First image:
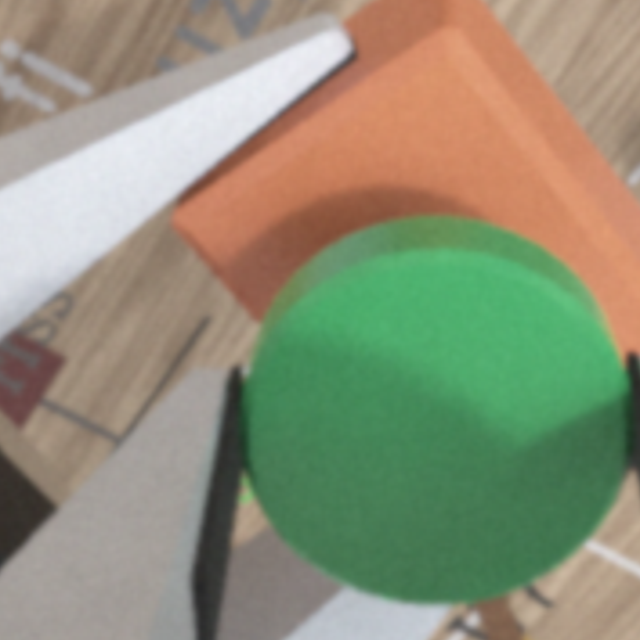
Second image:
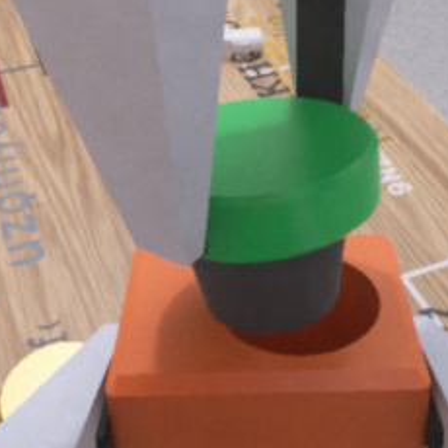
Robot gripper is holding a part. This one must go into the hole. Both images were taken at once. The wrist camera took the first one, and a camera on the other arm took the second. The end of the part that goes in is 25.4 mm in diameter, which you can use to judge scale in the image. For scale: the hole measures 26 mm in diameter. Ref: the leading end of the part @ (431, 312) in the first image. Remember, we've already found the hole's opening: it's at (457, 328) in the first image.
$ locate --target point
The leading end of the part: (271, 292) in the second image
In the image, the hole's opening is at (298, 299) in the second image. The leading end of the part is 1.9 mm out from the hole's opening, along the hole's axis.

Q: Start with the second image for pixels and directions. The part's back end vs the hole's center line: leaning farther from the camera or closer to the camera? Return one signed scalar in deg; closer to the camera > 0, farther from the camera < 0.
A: -3

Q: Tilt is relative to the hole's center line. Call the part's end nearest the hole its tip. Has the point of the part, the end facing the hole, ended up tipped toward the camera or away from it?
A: Toward the camera

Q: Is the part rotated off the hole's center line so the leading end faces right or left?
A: Right

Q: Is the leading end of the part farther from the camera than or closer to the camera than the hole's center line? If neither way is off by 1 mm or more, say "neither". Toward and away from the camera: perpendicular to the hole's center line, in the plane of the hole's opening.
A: neither

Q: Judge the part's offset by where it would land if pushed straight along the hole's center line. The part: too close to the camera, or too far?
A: Too close
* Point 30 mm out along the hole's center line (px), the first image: (469, 502)
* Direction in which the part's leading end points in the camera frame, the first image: [0.00, -0.23, 0.97]
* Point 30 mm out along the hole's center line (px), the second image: (296, 131)
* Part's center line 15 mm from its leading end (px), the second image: (261, 209)
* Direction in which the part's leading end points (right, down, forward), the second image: [0.11, 0.91, 0.40]
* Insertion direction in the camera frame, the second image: [0.04, 0.89, 0.46]
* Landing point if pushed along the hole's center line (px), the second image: (272, 302)
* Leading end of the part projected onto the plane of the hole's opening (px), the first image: (431, 303)

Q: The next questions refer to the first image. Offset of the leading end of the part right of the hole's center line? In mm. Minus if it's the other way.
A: -2.7

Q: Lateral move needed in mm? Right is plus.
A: 2.7 mm

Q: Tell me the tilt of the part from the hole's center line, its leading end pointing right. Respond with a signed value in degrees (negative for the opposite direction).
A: 0

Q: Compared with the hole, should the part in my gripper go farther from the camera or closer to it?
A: It should go farther from the camera.
